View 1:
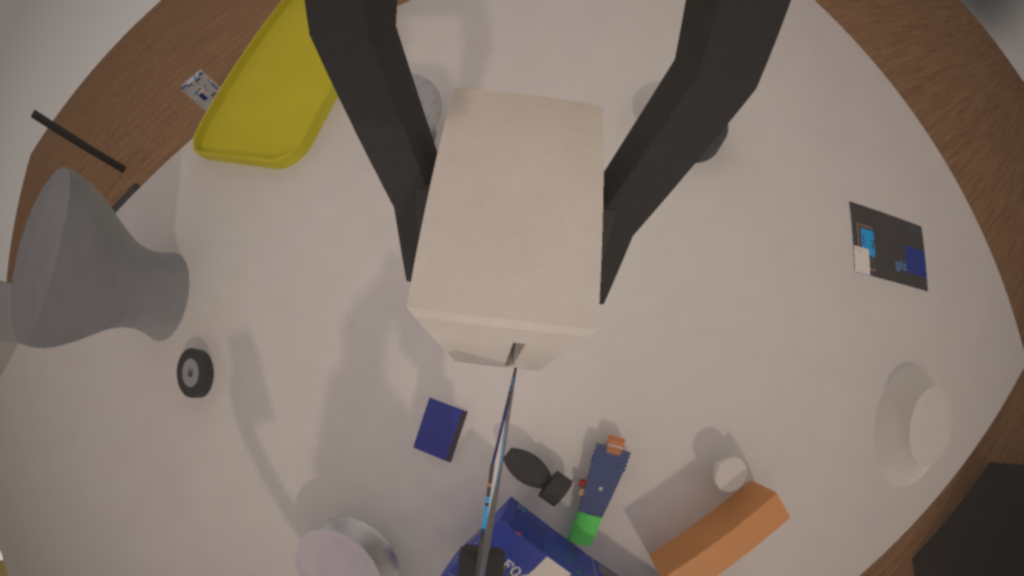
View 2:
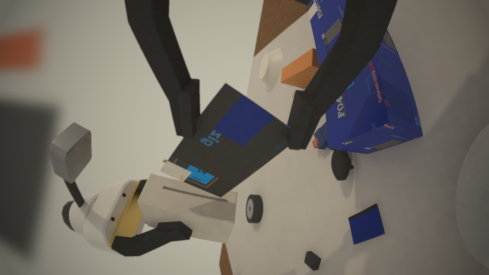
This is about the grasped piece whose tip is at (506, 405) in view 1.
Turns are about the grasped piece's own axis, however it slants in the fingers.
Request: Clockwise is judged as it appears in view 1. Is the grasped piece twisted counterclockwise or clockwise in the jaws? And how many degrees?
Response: 5° clockwise
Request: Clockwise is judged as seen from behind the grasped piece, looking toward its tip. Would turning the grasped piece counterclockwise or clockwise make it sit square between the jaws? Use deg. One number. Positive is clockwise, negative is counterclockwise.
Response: 5
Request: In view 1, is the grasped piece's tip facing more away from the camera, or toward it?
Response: toward
